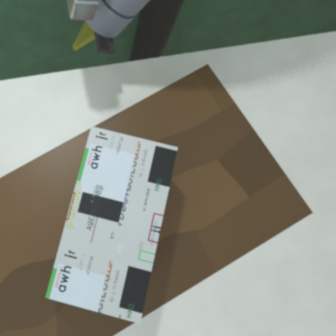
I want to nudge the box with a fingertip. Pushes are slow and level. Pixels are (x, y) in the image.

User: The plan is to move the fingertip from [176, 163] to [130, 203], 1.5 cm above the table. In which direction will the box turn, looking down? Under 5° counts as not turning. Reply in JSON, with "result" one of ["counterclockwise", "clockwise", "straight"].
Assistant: {"result": "counterclockwise"}
